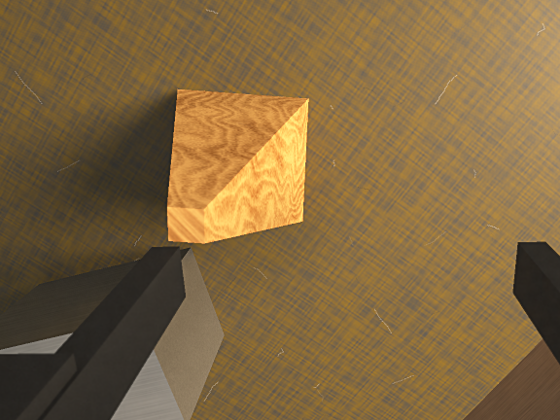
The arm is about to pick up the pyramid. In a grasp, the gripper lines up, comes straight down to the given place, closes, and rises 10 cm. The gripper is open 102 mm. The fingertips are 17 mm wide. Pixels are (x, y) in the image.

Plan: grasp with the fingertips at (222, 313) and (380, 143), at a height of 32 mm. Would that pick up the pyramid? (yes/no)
no
